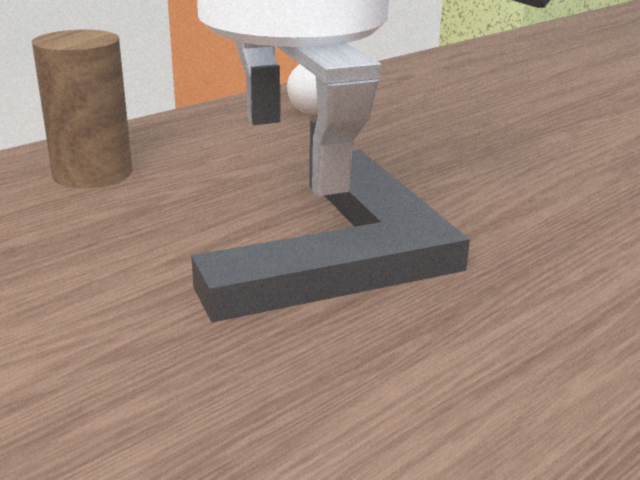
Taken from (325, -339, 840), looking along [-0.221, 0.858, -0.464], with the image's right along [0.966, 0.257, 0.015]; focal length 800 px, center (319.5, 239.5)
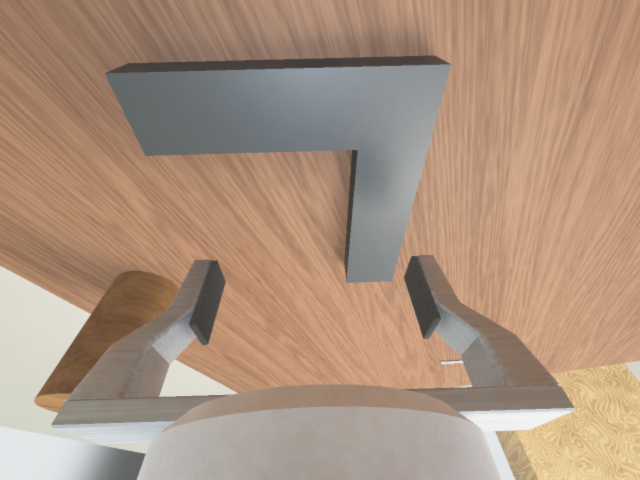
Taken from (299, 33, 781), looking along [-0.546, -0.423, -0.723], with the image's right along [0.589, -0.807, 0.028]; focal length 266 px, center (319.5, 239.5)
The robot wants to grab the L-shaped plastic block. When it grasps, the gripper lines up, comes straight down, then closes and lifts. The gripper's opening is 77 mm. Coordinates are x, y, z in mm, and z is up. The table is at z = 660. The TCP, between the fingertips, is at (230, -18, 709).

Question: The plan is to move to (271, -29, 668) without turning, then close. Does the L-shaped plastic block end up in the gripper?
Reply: Yes

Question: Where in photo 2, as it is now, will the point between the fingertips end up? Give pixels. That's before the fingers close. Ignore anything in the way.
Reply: (385, 162)

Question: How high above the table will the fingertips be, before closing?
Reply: 8 mm

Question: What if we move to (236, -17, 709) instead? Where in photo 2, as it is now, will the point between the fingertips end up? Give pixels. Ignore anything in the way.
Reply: (322, 260)

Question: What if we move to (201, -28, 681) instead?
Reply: (299, 266)

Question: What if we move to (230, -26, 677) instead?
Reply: (327, 228)

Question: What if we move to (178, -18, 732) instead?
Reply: (250, 369)

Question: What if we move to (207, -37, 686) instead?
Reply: (318, 272)
